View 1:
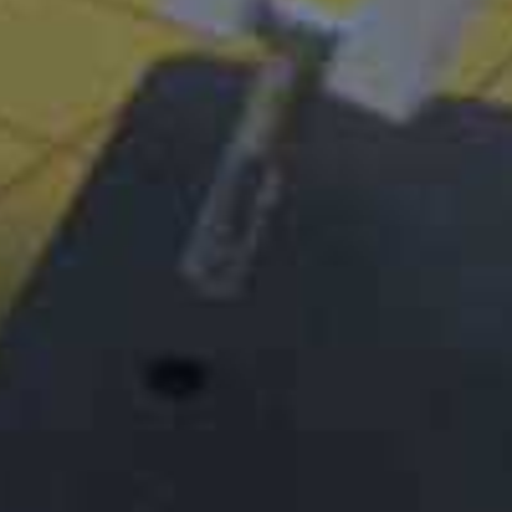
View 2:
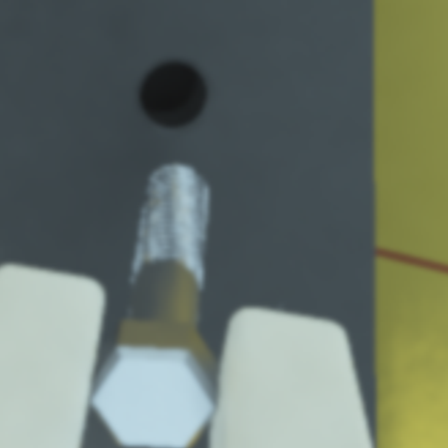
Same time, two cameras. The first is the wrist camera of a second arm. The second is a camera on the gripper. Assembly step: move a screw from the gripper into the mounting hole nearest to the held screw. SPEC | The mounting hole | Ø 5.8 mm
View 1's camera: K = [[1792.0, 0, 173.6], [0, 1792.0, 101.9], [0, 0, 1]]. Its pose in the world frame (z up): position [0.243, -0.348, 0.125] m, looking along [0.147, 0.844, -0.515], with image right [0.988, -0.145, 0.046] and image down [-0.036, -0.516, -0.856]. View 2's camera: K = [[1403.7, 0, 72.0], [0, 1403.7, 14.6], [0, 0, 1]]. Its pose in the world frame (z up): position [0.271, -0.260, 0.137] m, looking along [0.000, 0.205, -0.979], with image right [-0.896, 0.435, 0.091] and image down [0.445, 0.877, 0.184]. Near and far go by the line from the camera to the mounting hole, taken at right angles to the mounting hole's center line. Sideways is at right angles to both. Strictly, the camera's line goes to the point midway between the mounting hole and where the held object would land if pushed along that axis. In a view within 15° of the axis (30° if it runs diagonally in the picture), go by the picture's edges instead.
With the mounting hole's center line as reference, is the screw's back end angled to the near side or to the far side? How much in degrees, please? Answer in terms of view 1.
far side, 10°

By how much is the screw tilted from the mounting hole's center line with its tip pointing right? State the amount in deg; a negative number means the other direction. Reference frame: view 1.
-15

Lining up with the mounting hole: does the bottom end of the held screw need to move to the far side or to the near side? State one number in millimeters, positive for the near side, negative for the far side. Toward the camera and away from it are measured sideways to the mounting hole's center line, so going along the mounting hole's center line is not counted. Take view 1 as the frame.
+6.0

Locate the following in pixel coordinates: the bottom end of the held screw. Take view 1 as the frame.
(209, 279)

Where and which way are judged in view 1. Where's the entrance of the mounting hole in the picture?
(178, 371)

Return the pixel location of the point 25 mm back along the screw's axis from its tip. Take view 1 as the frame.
(303, 31)

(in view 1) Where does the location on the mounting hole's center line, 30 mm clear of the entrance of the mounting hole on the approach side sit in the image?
(195, 80)

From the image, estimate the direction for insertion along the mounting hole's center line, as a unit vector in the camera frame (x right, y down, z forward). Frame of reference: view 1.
[-0.05, 0.86, 0.52]

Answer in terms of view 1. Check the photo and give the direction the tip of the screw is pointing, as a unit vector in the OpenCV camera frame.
[-0.31, 0.88, 0.36]

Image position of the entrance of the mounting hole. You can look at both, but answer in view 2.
(174, 96)

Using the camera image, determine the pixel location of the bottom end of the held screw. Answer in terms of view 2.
(177, 190)

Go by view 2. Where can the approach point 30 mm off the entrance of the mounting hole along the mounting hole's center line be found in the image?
(251, 209)

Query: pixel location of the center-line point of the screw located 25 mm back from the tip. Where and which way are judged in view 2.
(154, 385)

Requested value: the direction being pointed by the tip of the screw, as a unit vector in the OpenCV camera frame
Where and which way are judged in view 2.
[0.13, -0.40, 0.91]

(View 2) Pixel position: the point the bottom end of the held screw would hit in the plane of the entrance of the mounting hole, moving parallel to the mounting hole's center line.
(166, 168)

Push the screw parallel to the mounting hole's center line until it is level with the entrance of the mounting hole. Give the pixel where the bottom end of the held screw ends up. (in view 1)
(205, 331)

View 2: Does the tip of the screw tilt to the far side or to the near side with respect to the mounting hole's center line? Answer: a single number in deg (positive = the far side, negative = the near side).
-5

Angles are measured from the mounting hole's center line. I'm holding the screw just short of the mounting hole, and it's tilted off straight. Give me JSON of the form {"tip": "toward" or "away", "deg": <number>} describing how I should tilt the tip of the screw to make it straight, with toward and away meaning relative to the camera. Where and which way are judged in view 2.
{"tip": "away", "deg": 5}
